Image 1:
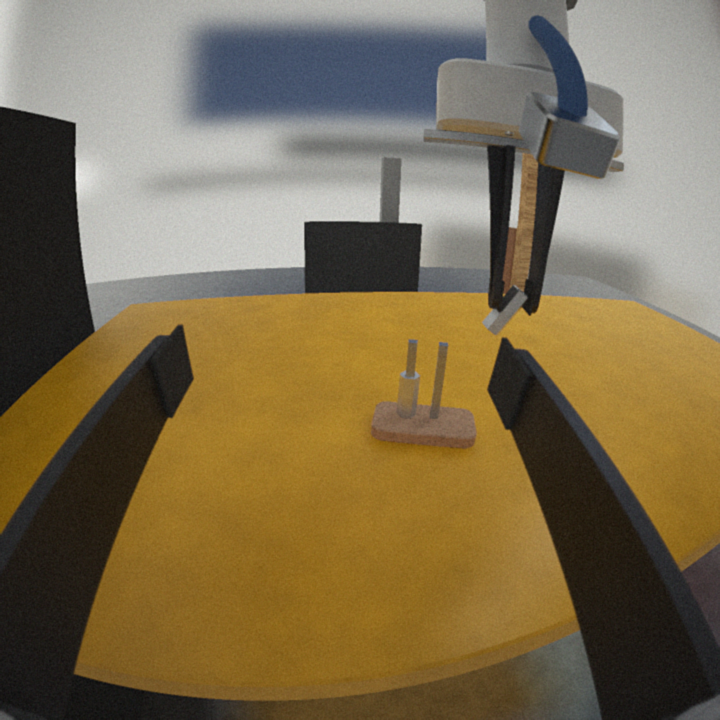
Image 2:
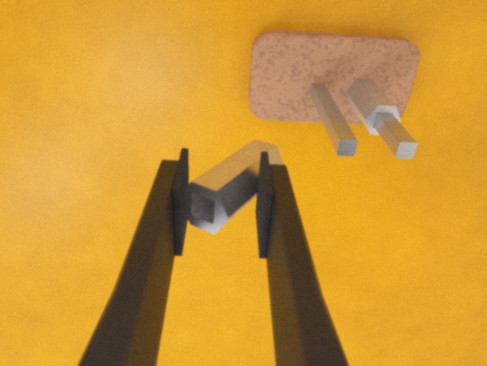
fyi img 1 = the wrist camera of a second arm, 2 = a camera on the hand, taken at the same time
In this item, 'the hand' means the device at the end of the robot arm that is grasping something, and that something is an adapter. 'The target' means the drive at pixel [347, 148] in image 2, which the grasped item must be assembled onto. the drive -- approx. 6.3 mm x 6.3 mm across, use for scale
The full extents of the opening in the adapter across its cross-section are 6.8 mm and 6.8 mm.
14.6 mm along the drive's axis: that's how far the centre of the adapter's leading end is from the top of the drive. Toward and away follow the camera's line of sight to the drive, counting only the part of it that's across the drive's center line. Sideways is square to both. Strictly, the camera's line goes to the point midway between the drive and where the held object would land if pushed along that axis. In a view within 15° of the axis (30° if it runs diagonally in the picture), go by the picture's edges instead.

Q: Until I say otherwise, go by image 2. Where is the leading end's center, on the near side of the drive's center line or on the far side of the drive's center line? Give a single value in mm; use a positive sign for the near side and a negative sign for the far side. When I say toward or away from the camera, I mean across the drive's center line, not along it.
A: 14.0
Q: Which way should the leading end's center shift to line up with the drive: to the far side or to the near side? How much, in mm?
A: 14.0 mm to the far side
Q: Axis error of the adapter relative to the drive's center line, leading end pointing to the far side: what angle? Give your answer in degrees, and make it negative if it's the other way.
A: 17
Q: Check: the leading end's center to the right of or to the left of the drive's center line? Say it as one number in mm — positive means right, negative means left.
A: -26.7
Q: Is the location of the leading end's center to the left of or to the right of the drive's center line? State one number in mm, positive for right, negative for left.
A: -26.7
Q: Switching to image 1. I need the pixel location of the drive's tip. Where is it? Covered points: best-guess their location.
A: [443, 344]
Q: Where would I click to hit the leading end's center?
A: [490, 328]
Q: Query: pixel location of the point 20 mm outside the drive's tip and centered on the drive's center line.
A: [446, 316]
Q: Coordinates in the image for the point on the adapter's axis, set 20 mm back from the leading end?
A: [508, 306]
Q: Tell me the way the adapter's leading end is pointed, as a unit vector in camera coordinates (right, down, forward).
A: [-0.52, 0.71, 0.47]
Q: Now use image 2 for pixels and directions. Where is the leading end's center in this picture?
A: [263, 160]
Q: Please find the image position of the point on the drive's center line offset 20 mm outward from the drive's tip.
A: [363, 178]
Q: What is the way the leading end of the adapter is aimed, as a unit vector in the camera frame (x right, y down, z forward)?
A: [0.49, -0.40, 0.77]
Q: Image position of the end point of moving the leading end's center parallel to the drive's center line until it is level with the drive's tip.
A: [261, 139]
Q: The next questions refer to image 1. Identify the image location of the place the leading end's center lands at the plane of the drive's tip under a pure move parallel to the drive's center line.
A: [486, 349]
